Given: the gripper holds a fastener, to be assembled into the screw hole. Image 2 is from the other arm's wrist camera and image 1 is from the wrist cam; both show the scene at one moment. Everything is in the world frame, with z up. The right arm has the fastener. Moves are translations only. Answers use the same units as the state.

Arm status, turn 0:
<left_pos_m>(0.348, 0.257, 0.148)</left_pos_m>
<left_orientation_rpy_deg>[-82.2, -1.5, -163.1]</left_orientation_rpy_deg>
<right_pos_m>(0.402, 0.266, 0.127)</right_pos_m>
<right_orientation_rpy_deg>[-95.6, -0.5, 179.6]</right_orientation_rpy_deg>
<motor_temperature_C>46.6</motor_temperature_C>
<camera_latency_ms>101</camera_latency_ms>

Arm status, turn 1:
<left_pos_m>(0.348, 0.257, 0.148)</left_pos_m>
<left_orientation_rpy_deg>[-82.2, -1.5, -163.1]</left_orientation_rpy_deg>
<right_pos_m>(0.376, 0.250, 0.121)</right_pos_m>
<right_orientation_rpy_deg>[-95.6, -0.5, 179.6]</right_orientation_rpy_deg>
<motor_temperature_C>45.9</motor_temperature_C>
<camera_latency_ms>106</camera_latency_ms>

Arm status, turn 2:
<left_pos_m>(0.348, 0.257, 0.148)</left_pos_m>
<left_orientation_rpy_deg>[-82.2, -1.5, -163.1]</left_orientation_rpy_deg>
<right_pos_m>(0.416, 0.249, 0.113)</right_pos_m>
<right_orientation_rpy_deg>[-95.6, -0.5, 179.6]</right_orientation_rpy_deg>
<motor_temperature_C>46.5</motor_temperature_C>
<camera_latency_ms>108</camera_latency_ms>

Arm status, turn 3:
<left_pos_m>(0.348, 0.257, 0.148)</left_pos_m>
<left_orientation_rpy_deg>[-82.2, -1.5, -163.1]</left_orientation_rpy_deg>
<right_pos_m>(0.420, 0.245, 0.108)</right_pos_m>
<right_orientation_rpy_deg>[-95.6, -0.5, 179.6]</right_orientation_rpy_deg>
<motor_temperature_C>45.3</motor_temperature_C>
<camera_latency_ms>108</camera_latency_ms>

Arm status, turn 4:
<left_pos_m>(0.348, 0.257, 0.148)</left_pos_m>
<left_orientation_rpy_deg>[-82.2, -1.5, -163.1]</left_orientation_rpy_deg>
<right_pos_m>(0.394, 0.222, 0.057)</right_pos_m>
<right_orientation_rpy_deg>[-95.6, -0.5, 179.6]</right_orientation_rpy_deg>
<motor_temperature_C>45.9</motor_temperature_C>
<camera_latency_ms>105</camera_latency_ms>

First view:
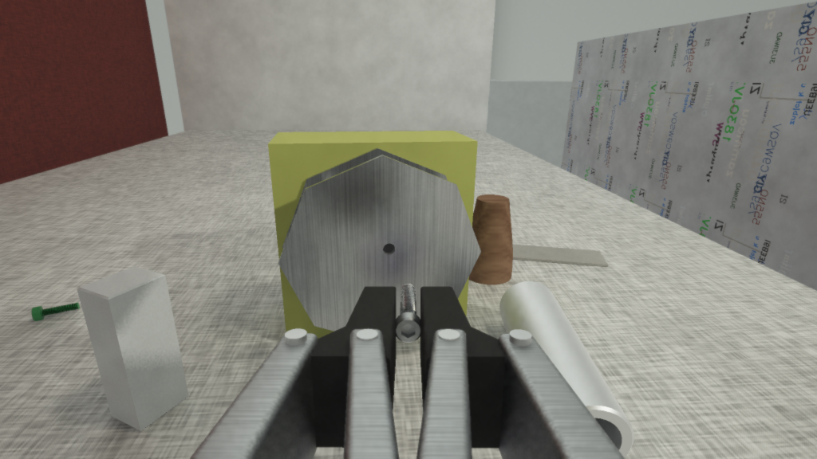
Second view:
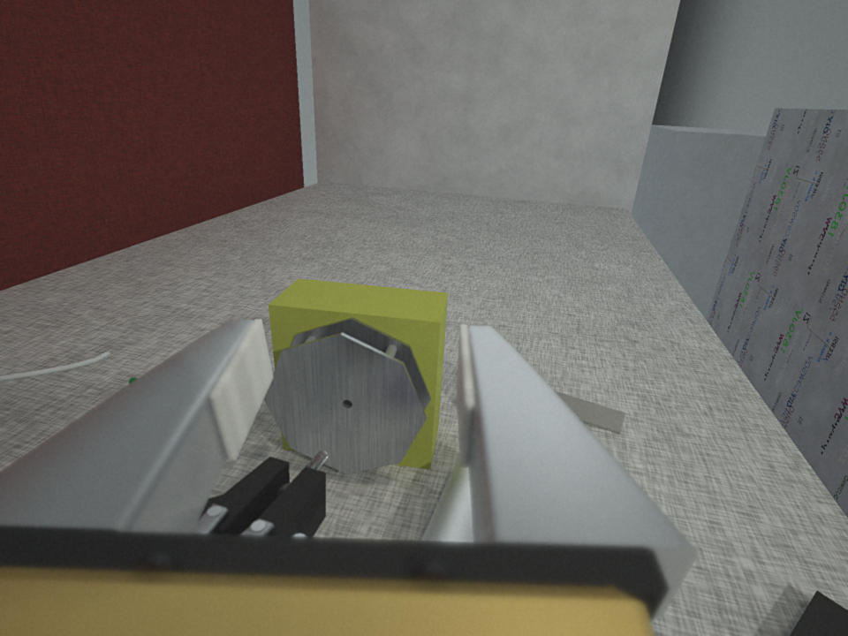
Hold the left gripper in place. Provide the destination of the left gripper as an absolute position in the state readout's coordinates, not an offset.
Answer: (0.348, 0.257, 0.148)
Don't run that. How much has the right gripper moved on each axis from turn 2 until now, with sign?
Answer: (-0.022, -0.027, -0.056)
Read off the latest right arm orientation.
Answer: [-95.6, -0.5, 179.6]
